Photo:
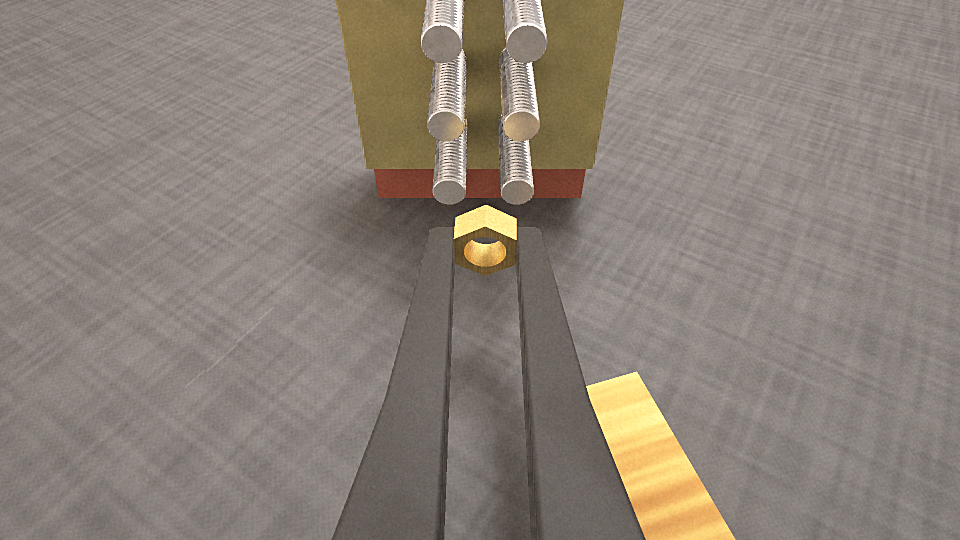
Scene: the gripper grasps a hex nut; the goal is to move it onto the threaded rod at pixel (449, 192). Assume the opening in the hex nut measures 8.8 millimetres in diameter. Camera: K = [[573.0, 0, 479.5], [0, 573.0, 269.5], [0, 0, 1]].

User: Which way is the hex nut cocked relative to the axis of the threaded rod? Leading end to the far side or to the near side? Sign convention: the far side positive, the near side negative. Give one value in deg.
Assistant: 0
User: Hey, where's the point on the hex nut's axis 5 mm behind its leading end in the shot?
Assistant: x=485, y=246
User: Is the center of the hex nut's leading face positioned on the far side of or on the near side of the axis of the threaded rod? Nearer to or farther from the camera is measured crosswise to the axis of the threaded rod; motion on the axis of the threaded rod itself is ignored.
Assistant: Near side
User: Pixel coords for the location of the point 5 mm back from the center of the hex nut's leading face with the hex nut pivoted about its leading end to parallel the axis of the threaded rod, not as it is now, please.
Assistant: x=485, y=246
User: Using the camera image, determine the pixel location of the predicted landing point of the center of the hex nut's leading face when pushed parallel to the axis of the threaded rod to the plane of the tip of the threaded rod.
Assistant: x=485, y=191
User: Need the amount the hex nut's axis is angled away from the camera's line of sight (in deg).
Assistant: 44
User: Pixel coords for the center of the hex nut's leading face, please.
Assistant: x=485, y=229
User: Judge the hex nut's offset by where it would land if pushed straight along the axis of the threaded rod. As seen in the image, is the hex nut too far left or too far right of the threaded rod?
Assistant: Too far right
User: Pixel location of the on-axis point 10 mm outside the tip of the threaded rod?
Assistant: x=447, y=222
